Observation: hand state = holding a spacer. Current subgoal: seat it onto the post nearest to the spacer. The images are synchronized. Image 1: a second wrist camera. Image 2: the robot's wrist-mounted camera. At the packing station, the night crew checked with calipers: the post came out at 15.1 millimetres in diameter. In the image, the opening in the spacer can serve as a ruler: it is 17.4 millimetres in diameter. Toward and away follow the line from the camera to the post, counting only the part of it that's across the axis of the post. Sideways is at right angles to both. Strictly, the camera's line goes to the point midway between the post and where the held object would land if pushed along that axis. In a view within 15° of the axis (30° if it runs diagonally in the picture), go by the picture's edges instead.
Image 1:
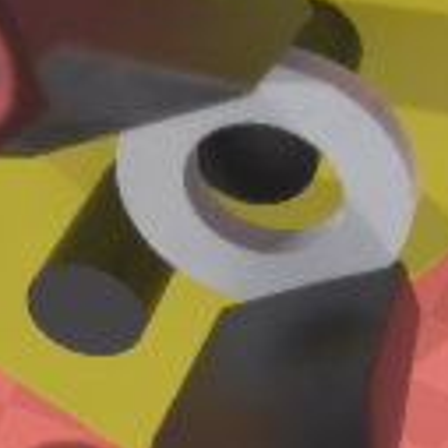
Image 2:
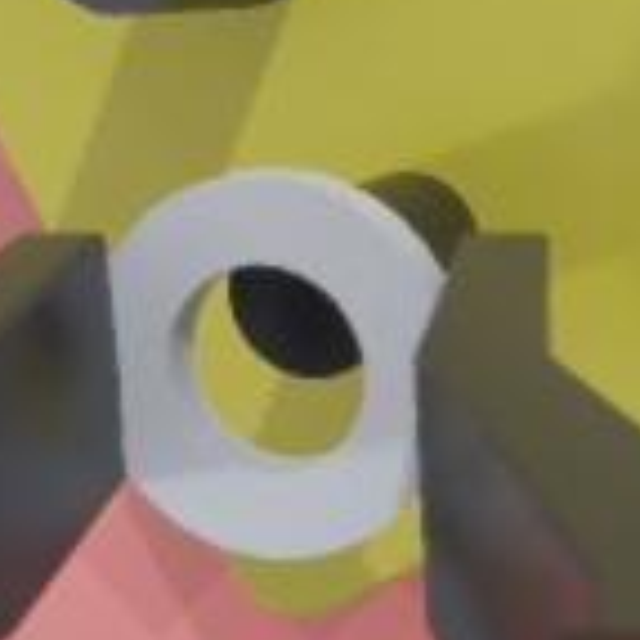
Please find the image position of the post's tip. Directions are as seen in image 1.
[252, 151]
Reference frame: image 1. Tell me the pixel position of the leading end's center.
[275, 166]
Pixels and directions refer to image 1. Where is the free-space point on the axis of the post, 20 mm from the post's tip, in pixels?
[195, 265]
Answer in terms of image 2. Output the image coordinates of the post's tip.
[308, 293]
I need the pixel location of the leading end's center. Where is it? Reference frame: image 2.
[288, 357]
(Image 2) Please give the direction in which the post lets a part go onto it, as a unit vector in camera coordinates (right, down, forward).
[0.20, -0.15, 0.97]
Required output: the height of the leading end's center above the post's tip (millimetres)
4.8 mm
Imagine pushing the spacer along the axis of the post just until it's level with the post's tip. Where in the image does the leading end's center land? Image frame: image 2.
[312, 344]
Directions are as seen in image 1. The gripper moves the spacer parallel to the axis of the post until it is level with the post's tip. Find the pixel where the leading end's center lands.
[286, 141]
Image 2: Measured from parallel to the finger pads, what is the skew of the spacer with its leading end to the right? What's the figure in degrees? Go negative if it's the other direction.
+12
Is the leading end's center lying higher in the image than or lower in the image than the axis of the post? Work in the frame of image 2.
Lower
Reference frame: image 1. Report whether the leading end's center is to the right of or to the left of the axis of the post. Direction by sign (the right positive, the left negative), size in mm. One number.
+3.0
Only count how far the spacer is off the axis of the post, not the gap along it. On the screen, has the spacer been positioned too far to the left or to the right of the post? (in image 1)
It has been positioned too far to the right.
